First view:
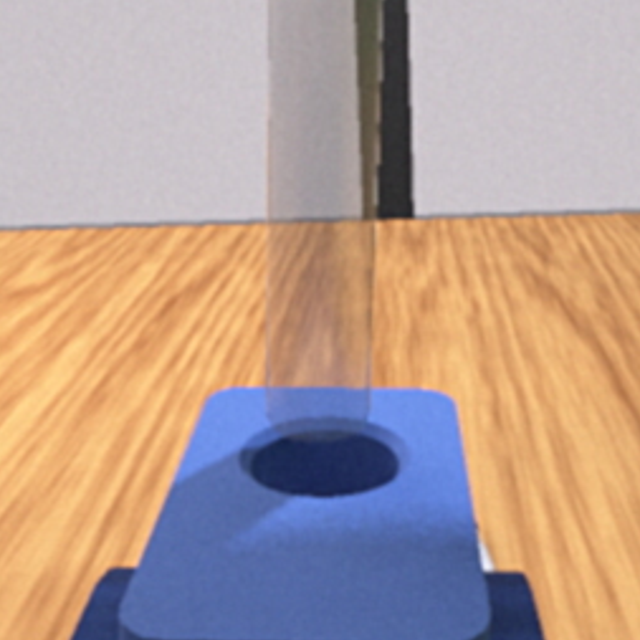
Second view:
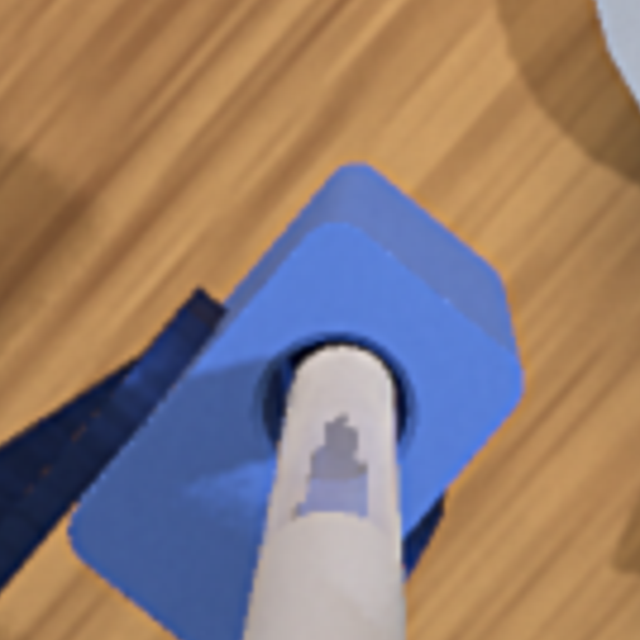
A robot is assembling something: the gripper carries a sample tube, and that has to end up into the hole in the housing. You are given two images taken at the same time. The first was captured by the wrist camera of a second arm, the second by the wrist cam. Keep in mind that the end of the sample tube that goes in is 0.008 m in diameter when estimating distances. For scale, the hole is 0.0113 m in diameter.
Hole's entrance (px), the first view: (324, 453)
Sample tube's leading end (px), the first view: (317, 421)
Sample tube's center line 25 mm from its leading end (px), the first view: (323, 95)
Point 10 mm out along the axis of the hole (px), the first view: (324, 328)
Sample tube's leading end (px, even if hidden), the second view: (342, 395)
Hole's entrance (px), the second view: (334, 413)
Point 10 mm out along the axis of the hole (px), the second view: (327, 447)
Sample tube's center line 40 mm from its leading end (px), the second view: (330, 570)
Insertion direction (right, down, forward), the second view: [-0.01, -0.05, 1.00]
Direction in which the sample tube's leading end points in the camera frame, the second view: [-0.04, -0.05, 1.00]
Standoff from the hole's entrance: 2 mm
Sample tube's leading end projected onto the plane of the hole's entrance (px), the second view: (343, 389)
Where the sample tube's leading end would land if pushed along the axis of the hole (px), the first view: (317, 442)
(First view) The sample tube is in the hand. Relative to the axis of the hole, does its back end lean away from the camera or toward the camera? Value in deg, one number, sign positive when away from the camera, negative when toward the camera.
0.9
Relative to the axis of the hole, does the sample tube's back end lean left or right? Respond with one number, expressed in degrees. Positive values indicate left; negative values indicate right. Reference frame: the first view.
-1.4
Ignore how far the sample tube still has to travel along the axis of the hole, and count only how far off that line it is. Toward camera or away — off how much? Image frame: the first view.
2 mm away from the camera.
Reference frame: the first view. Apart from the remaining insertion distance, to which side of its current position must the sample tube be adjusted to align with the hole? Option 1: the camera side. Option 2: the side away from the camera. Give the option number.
1
